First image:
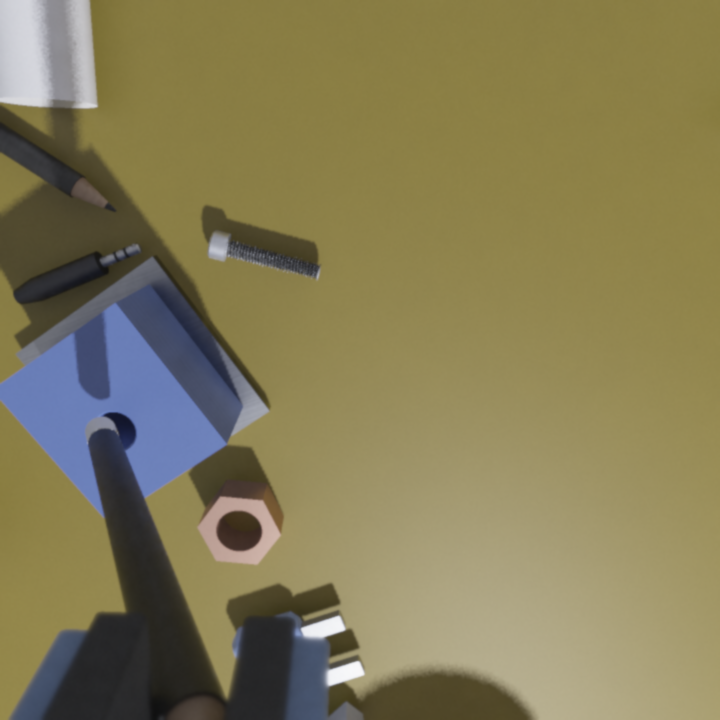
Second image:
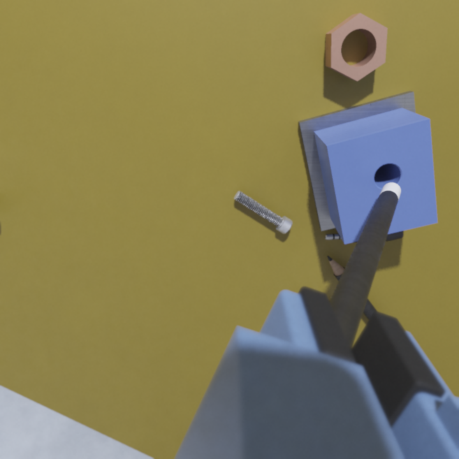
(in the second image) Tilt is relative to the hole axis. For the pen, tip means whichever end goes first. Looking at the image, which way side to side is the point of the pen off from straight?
Right
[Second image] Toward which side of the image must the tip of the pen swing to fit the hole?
Left
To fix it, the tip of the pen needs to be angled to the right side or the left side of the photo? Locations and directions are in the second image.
It needs to be angled to the left side.
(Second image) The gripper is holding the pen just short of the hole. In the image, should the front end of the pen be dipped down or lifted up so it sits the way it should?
up
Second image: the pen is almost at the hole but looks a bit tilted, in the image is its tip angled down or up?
its tip is angled down.
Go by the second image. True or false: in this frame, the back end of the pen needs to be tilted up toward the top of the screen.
False
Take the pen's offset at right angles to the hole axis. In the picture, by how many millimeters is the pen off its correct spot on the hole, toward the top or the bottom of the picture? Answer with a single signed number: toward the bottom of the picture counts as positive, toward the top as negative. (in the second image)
+4.0 mm
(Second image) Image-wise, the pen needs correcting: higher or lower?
Higher
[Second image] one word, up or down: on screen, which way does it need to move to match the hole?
up
